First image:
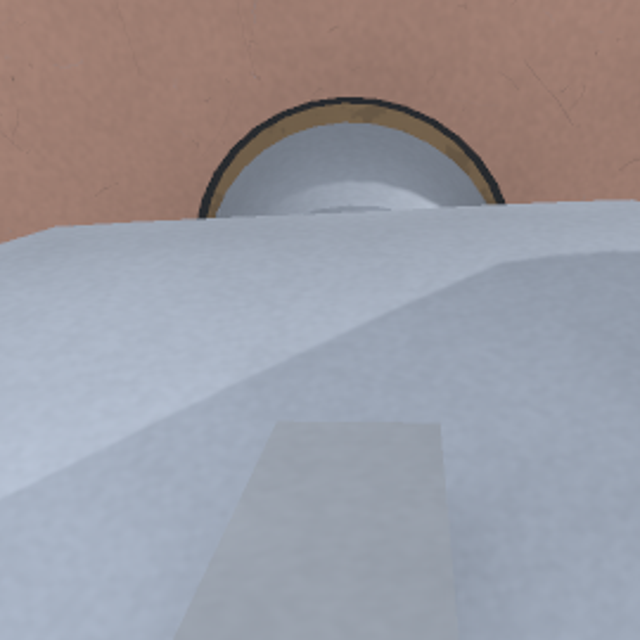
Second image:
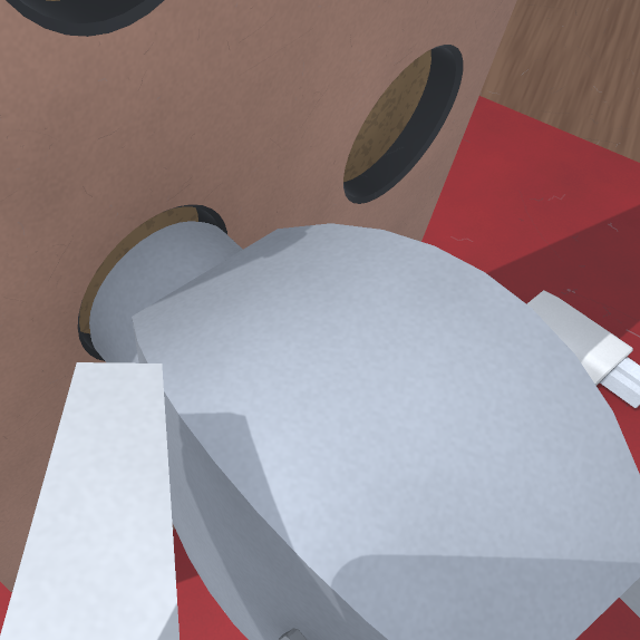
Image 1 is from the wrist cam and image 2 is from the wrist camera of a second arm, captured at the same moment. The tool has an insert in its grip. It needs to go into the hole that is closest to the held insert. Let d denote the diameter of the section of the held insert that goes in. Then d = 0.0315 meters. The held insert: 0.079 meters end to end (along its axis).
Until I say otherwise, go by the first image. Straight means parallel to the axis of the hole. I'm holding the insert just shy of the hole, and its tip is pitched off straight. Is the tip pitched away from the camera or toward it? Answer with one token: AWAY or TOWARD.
AWAY
